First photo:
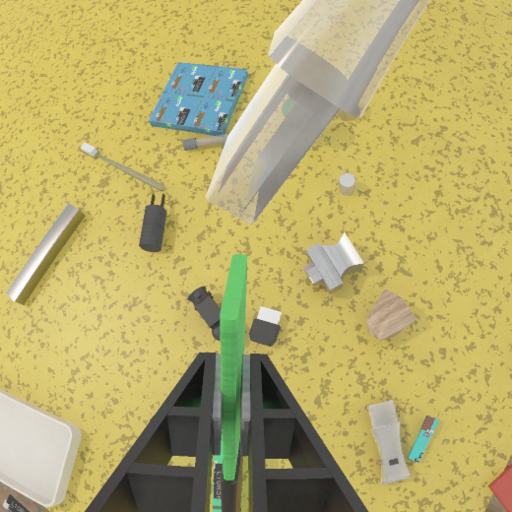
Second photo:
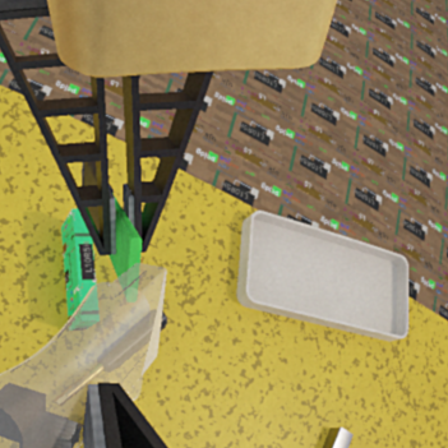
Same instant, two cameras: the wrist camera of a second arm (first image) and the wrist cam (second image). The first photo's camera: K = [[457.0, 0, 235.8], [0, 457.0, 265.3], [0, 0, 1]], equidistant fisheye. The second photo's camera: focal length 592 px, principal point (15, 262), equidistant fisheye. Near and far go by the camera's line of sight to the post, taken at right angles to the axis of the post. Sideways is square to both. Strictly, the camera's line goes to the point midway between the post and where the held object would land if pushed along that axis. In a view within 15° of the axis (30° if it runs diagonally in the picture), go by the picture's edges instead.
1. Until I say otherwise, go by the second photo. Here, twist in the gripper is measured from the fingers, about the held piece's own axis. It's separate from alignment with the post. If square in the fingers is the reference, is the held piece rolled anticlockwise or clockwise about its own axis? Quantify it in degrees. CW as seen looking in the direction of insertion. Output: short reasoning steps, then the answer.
Across its leading end, its midline runs from (132, 307) to (162, 313)
Square in the fingers, that would run from (132, 307) to (162, 313)
So it's rolled about 0°
Answer: 0 degrees
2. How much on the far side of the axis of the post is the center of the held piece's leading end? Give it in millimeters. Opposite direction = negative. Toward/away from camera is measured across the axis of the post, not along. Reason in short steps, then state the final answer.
The second photo: leading end at (147, 310), post at (134, 270)
The first photo: leading end at (238, 176), post at (234, 284)
Let g be the gap along the axis, d the offset away from the second photo's camera, and s the offset to the right in the second photo
s ≈ -1.4 mm
In the second photo it looks 10.8 mm out along the axis: 0.39 g + 0.92 d + 0.01 s = 10.8
In the first photo it looks 18.6 mm out along the axis: 0.77 g + 0.59 d - 0.24 s = 18.6
Solving: g = 21.8 mm, d = 2.5 mm
Answer: 2.5
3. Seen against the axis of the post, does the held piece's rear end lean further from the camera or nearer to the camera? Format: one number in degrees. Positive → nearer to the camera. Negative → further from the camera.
16
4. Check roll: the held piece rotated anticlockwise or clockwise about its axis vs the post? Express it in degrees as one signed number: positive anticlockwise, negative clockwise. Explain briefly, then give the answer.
Across its leading end, its midline runs from (132, 307) to (162, 313)
Matched to the post, that would run from (132, 307) to (162, 313)
So it's rolled about 0°
Answer: 0
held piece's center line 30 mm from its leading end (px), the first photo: (340, 31)
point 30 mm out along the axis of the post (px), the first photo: (236, 137)
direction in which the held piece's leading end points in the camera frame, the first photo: [-0.50, 0.64, 0.58]
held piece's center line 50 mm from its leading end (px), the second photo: (60, 399)
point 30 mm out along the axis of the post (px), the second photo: (154, 313)
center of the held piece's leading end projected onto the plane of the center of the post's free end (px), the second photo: (133, 280)
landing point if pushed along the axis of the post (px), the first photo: (236, 275)
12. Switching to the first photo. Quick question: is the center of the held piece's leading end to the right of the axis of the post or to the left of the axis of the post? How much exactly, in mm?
right, 0.3 mm
